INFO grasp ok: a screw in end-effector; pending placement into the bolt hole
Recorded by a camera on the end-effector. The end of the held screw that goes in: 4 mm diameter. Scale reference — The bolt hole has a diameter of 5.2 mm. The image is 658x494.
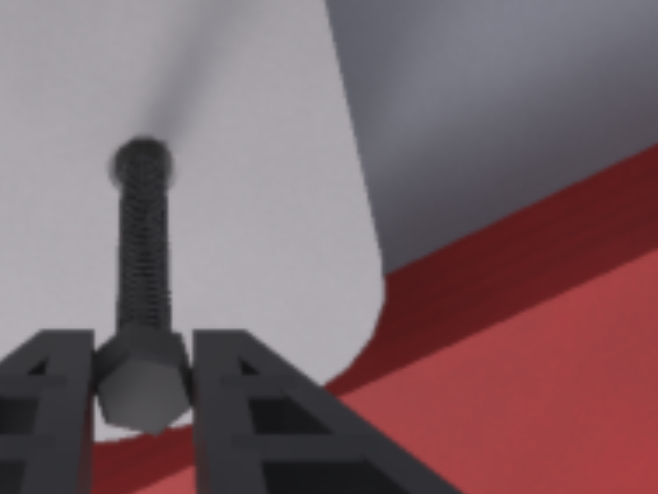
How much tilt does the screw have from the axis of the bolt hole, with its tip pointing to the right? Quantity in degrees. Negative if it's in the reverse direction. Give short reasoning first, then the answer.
Tip at (143, 176)
30 mm back along its center line: (143, 377)
If it were straight, that would be at (143, 377)
The difference has a component of 0.0 px to the right
At about 14.98 px/mm, that's 0.0 / 14.98 = 0.0 mm
Its rear end leans asin(0.0 / 30) = 0° that way
Answer: 0

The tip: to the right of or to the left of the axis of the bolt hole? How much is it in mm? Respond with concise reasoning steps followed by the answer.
Tip at (143, 176), bolt hole at (143, 167)
Gap along the axis ≈ 1.1 mm
Pushed straight in, it lands at (143, 170)
Its miss has a component of 0.1 px to the right
Scale that way ≈ 11.82 px/mm
Offset = 0.1 / 11.82 = 0.0 mm
Answer: 0.0 mm

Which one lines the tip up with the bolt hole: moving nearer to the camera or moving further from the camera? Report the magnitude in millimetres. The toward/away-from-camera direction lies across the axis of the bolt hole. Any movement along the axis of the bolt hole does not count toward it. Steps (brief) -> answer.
Tip at (143, 176), bolt hole at (143, 167)
Gap along the axis ≈ 1.1 mm
Pushed straight in, it lands at (143, 170)
Its miss has a component of 2.3 px further from the camera
Scale that way ≈ 10.62 px/mm
Offset = 2.3 / 10.62 = 0.2 mm
Answer: 0.2 mm nearer

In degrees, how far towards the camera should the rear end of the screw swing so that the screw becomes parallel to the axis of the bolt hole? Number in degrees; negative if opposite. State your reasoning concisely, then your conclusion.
Tip at (143, 176)
30 mm back along its center line: (143, 377)
If it were straight, that would be at (143, 377)
The difference has a component of 0.0 px nearer to the camera
At about 12.47 px/mm, that's 0.0 / 12.47 = 0.0 mm
Its rear end leans asin(0.0 / 30) = 0° that way
Answer: 0
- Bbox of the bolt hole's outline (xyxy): [113, 140, 173, 194]
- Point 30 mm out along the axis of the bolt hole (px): (143, 365)
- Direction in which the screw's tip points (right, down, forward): [0.00, -0.48, 0.88]
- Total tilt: 0 degrees
